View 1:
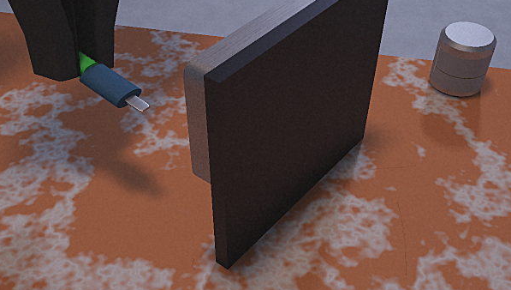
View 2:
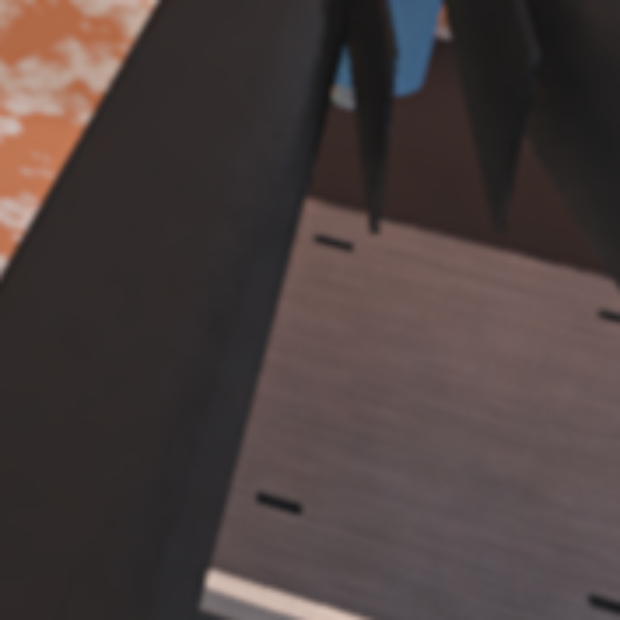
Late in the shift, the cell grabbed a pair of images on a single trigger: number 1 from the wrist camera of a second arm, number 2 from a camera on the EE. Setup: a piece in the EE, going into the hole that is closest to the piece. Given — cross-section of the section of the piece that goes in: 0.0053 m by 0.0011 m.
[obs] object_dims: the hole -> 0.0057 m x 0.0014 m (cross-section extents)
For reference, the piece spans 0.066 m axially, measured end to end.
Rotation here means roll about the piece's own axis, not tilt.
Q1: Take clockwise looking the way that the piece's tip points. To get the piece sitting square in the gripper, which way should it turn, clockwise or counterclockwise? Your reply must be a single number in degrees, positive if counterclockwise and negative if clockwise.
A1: 16
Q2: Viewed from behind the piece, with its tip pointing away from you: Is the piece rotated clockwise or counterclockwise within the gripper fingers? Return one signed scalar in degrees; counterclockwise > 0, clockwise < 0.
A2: -16
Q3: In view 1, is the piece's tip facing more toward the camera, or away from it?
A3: Toward
